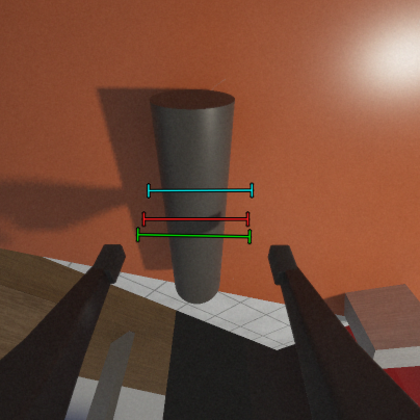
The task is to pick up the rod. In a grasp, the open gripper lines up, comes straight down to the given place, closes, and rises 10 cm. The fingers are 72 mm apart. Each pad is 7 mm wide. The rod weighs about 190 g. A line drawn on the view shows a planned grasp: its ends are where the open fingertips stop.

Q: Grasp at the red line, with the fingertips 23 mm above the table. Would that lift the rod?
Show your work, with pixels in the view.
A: Open fingertips: (143, 219) and (247, 219)
Way in: clear.
The fingers overlap it by 19 mm from their tips.
Width at the pads: 40 mm
Once gripped, the pads press on it about 5° from head-on.
Weight: about 190 g
Center of mass: (195, 217), 1 mm horizontally from the middle of where it's gripped
The pads can hold that.
Answer: Yes.
